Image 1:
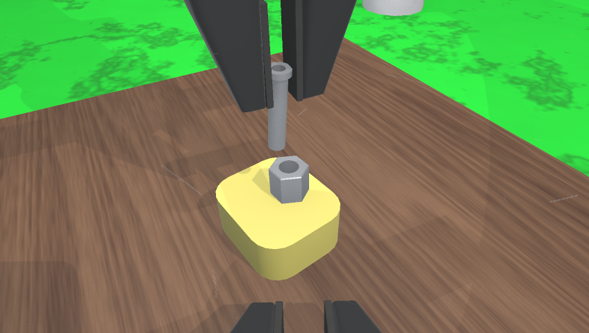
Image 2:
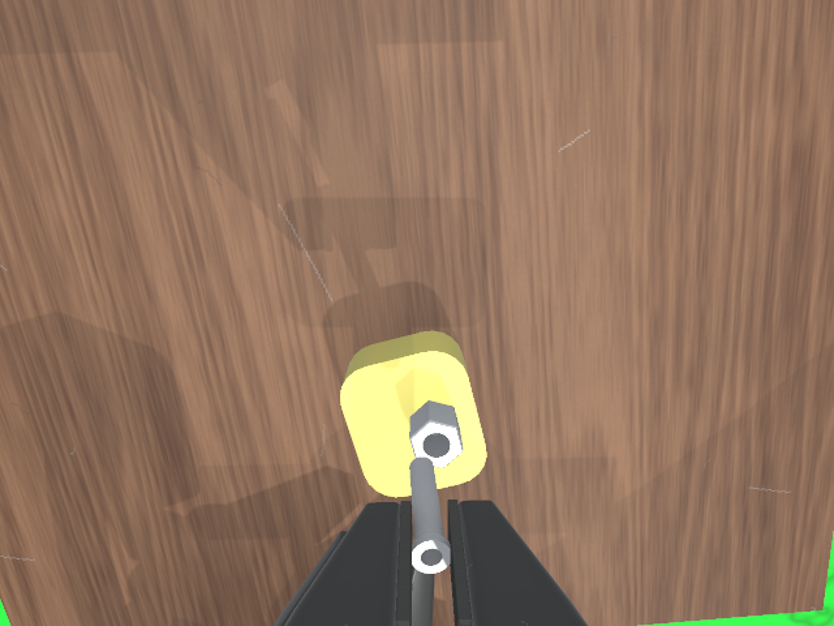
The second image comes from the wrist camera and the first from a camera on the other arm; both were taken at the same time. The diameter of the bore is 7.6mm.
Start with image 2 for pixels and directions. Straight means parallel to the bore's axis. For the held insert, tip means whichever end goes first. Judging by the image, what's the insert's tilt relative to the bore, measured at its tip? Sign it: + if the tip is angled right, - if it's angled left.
-3°

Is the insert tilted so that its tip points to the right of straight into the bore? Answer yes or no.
no

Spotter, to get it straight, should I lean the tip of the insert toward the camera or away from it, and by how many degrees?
Away from the camera, 3°

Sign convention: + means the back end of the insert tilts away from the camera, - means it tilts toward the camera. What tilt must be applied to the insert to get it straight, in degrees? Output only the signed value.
-3

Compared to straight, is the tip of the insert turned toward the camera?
Yes

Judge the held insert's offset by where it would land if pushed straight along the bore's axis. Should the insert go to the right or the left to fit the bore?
It should go to the right.

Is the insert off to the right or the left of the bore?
It's off to the left.
